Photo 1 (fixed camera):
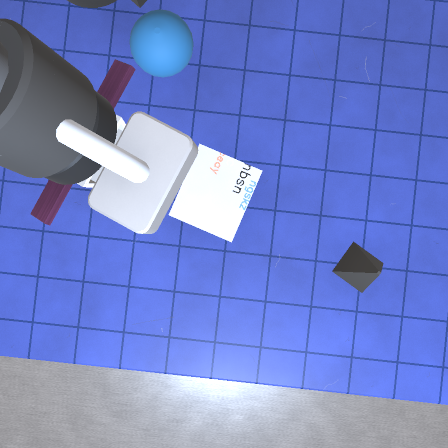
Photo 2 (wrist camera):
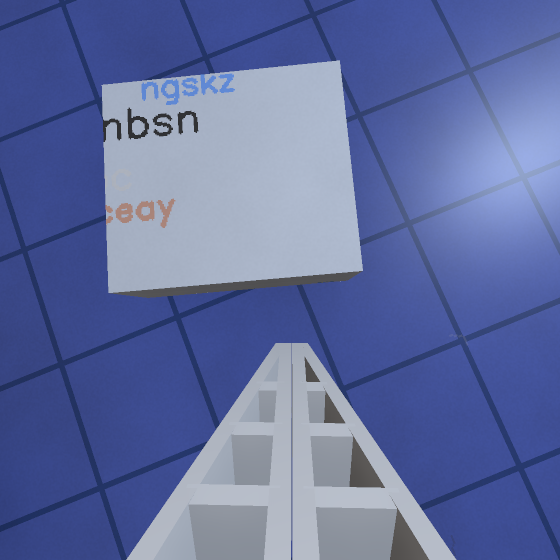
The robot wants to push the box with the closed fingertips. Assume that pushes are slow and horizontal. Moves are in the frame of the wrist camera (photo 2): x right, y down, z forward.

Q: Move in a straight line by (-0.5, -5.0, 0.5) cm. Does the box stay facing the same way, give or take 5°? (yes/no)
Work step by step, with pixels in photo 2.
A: The push goes from (291, 368) to (272, 190).
In photo 2, it goes mostly up.
The center of mass is at (234, 190).
The push's line passes right of the center of mass.
Pushing up, right of the center of mass, turns it counterclockwise.
Answer: no

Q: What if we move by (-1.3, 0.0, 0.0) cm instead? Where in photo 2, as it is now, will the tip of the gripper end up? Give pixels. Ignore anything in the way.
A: (243, 368)

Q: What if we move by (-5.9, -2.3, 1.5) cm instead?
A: (105, 282)
